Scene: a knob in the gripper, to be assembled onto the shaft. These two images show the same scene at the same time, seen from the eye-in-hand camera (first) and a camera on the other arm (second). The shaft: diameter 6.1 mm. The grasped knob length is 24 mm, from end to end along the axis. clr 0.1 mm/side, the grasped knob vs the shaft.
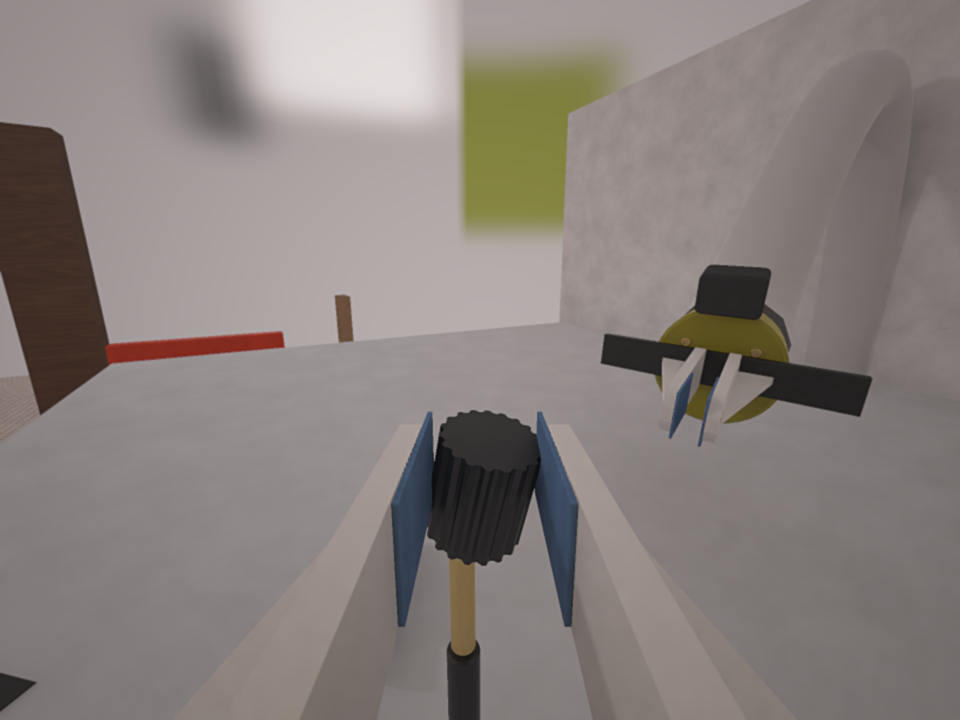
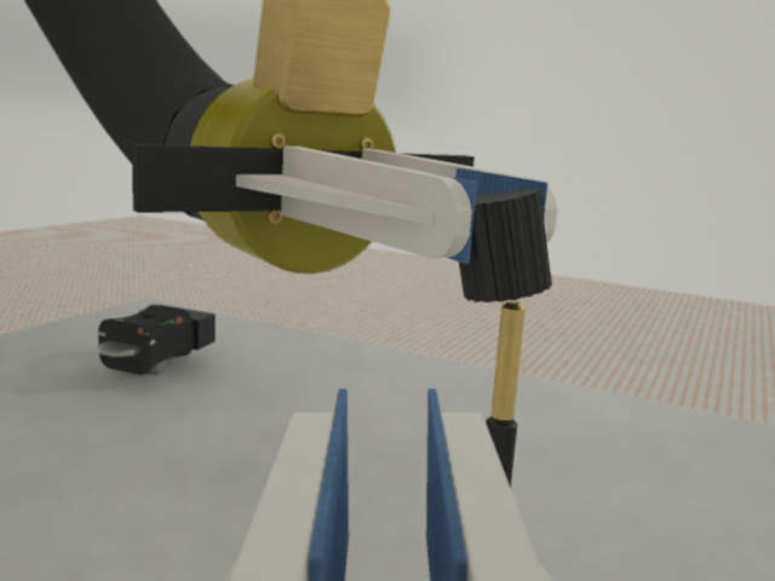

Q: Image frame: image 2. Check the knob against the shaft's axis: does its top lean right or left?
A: Left
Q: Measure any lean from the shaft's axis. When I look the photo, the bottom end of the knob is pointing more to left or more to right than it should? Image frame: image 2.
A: right
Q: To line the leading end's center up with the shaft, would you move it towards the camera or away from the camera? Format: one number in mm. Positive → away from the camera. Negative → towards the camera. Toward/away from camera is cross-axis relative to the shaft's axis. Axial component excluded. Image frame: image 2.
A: 2
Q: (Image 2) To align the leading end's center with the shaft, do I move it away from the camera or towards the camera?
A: Away
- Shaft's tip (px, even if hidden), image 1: (461, 536)
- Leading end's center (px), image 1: (472, 524)
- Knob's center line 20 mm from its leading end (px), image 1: (489, 451)
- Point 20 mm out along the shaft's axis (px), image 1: (460, 456)
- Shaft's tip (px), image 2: (513, 302)
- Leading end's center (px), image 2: (507, 290)
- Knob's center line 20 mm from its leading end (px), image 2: (496, 211)
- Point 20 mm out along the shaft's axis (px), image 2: (522, 223)
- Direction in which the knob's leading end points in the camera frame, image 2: [0.17, 0.96, 0.20]
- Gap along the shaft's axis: 3 mm
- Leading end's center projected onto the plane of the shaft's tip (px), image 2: (506, 302)
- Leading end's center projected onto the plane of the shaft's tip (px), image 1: (472, 536)
